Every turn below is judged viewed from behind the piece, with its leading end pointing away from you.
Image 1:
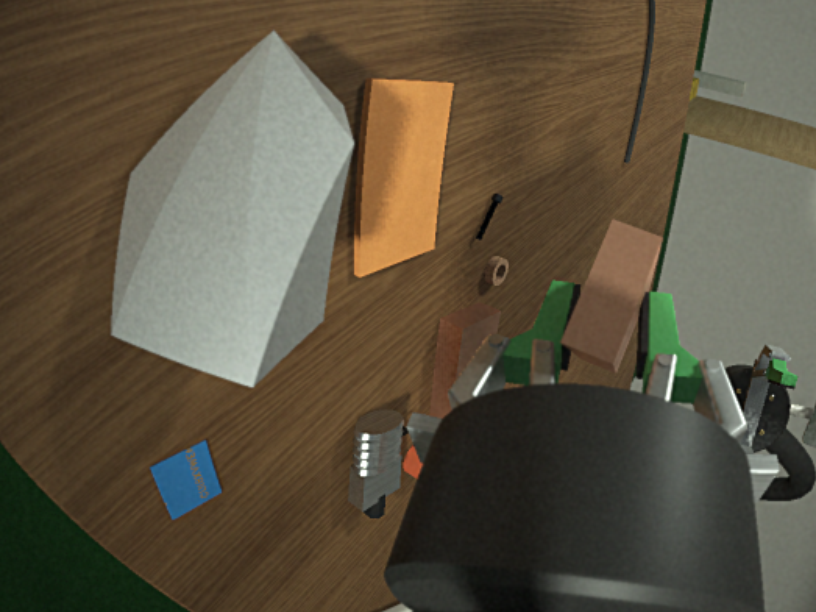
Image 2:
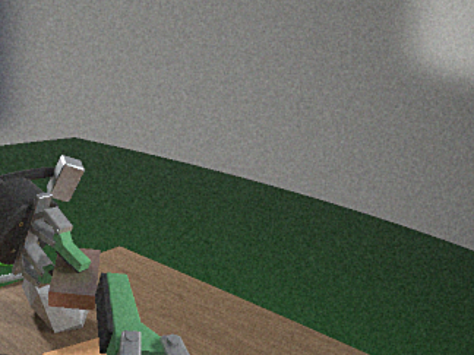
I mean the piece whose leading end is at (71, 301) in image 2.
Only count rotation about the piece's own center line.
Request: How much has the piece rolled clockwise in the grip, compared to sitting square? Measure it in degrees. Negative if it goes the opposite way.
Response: 15

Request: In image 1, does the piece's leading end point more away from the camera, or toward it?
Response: away

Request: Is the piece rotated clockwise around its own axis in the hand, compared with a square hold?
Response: yes
